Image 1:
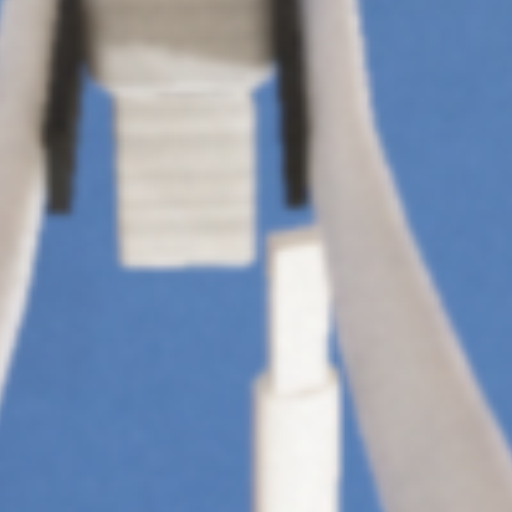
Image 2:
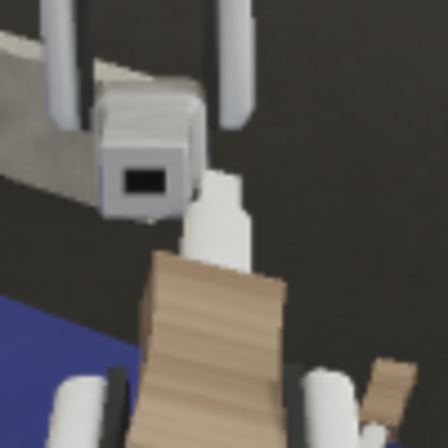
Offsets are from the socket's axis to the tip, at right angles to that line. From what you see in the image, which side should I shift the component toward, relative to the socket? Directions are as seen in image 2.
The left

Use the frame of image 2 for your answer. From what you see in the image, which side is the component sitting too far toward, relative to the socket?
The right

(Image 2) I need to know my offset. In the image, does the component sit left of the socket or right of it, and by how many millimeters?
Right of it, 7.5 mm
